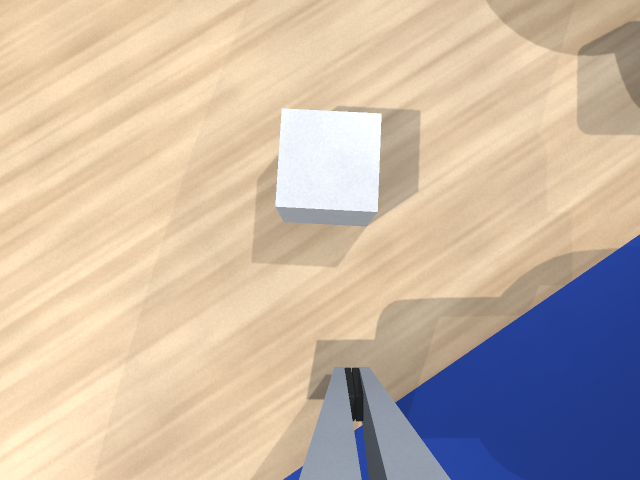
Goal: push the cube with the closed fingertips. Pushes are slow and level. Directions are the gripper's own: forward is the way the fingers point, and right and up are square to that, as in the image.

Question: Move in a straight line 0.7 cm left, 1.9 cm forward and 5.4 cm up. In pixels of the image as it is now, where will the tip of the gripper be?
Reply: (328, 208)

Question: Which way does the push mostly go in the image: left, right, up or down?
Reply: up

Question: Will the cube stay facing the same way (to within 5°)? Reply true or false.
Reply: true
